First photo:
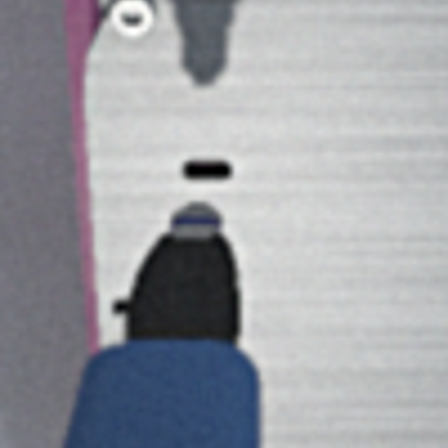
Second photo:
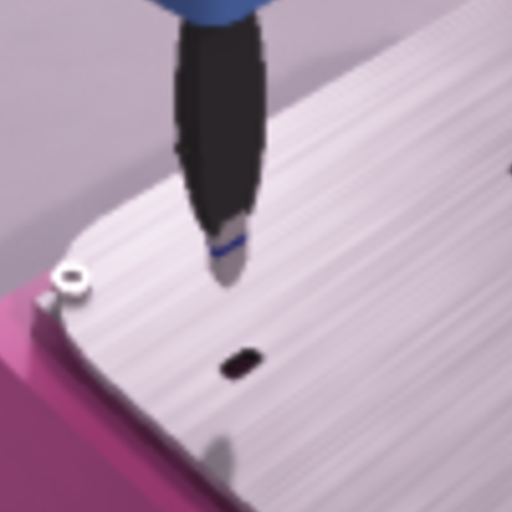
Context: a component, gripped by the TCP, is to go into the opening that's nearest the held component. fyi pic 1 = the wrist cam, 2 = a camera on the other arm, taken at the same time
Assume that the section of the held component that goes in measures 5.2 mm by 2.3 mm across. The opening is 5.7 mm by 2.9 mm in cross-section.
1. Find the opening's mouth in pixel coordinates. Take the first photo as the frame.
[207, 170]
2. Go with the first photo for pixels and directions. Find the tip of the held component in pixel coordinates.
[198, 206]
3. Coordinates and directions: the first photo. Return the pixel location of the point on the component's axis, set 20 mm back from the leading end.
[185, 305]
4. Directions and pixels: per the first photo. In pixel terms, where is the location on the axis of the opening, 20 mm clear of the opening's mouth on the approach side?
[200, 295]
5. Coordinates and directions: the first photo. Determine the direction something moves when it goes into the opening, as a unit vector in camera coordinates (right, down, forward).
[-0.01, -0.41, 0.91]
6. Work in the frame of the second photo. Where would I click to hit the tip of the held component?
[229, 283]
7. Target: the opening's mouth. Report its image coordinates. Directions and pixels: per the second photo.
[241, 363]
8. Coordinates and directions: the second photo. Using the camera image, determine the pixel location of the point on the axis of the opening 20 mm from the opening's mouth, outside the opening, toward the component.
[267, 238]
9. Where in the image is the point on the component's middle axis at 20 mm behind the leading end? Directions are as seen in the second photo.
[222, 127]
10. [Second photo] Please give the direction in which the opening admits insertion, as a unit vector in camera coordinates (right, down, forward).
[-0.26, 0.77, 0.59]
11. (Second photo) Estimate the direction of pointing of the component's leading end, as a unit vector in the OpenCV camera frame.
[-0.07, 0.86, 0.50]
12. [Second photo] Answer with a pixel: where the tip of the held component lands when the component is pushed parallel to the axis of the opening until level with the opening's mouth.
[217, 347]
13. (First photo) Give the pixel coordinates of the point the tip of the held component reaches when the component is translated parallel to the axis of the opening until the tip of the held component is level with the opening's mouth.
[202, 145]
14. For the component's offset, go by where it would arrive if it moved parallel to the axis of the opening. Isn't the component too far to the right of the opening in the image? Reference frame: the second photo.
No
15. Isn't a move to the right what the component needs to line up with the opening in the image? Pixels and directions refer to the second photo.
Yes
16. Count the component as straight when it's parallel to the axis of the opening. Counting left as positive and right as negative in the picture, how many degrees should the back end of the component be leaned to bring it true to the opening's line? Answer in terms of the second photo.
-11°
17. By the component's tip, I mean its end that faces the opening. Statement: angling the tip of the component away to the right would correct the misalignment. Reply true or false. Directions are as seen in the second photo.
false
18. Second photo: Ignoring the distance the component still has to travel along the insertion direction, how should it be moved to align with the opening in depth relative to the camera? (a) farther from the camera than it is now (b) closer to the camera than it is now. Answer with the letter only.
b
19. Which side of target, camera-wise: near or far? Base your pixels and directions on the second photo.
Far.
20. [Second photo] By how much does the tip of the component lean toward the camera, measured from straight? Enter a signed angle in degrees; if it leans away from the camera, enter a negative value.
7°
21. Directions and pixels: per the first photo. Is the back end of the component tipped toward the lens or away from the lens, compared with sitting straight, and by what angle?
Toward the lens, 13°
